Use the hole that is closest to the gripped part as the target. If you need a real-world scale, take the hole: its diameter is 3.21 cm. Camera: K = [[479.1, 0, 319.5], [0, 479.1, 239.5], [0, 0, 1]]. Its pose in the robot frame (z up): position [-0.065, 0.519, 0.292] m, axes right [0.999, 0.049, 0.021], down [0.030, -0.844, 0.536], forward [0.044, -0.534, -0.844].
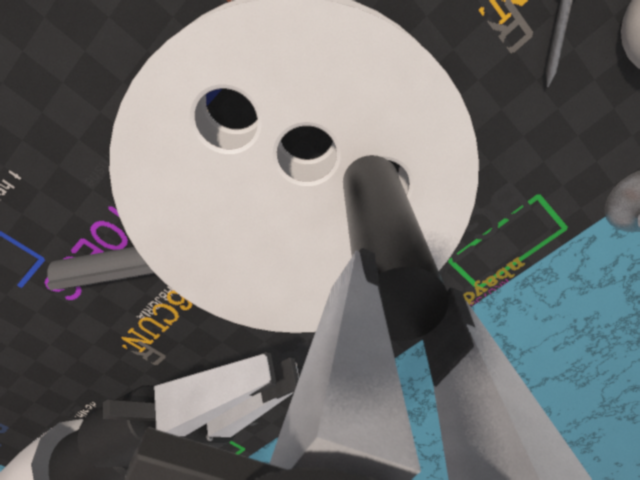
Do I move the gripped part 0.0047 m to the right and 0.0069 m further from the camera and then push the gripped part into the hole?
No. Tilt the gripped part's back end 4.6 degrees further from the camera, pivoting on its leading end. Then make that move, and guide it straight in.
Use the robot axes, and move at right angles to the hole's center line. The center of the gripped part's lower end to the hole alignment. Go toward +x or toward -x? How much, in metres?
+x, 0.0068 m
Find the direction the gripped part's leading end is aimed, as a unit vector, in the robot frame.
[0.02, -0.08, -1.00]
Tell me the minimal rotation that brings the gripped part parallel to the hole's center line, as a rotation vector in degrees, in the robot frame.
[4, 1, 0]
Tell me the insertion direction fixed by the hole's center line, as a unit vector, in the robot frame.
[0.00, 0.00, -1.00]
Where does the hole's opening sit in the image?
(381, 187)
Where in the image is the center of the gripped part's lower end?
(370, 181)
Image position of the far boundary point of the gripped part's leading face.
(377, 206)
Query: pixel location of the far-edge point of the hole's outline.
(387, 211)
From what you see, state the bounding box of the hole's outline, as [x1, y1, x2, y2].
[352, 160, 409, 212]
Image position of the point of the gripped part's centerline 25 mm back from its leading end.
(375, 200)
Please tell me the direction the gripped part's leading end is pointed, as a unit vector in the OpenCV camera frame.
[0.00, -0.47, 0.88]
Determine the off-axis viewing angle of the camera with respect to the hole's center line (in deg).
27.4 degrees
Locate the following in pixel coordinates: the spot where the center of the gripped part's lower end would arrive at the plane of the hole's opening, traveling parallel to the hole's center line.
(369, 178)
